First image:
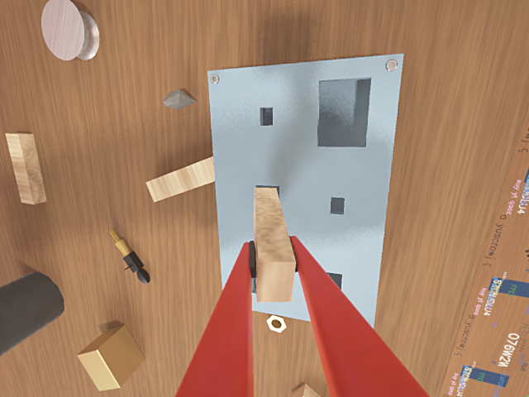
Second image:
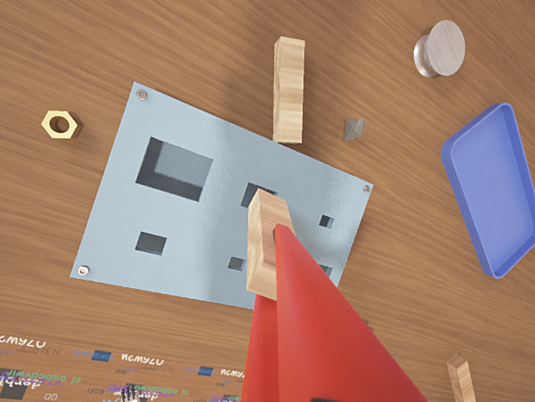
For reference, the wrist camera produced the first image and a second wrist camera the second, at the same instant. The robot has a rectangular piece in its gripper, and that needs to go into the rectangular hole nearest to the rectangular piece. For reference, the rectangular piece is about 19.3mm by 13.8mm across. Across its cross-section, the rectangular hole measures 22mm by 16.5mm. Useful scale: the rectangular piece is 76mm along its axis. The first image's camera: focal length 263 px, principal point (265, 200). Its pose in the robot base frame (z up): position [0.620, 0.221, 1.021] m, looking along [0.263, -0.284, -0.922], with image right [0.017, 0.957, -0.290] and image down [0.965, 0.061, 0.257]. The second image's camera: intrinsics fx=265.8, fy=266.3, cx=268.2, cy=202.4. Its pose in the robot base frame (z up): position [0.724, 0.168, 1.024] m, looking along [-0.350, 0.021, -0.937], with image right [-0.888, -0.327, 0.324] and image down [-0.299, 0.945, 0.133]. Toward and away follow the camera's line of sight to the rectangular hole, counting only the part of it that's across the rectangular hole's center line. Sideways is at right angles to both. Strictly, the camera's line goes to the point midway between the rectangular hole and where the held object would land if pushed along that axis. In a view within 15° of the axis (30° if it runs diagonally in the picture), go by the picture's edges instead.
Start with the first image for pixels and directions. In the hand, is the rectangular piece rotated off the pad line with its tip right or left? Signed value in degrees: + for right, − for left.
0.0

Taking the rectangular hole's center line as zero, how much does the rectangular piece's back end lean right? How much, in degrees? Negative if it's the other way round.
20.1

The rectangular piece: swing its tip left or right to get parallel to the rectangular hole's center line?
Right

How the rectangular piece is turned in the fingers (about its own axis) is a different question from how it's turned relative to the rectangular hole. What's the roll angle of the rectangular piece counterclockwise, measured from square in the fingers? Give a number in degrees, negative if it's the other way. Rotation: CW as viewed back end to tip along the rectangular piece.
-9.5

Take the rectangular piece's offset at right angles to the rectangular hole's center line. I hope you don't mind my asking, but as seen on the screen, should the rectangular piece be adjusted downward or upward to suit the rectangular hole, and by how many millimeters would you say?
Downward, 2 mm

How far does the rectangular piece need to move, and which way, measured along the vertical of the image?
2 mm toward the bottom

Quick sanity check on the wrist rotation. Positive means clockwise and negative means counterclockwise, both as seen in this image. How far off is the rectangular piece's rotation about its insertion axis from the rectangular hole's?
4.5°

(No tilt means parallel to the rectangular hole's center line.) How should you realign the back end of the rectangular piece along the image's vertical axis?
Tilt it up
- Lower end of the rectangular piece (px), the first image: (264, 201)
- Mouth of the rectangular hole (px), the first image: (267, 201)
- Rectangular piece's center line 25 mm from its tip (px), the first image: (267, 220)
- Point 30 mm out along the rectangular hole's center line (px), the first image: (252, 215)
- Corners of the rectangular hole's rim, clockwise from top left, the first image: (255, 185), (279, 186), (279, 217), (256, 215)
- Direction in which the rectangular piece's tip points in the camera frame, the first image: [-0.06, -0.40, 0.91]
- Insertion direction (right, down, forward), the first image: [0.29, -0.26, 0.92]
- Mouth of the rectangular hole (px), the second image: (259, 199)
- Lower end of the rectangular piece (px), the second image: (267, 203)
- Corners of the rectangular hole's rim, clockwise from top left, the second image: (248, 181), (278, 192), (270, 215), (240, 205)
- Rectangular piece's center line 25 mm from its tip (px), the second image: (269, 222)
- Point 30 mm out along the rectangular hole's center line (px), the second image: (275, 205)
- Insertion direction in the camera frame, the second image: [-0.32, -0.13, 0.94]
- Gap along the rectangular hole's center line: 10 mm
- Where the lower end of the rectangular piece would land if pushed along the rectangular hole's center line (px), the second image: (262, 201)
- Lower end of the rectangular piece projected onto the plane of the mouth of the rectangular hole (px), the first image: (268, 198)

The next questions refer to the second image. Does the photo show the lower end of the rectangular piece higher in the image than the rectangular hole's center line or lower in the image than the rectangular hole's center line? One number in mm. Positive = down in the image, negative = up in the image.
1
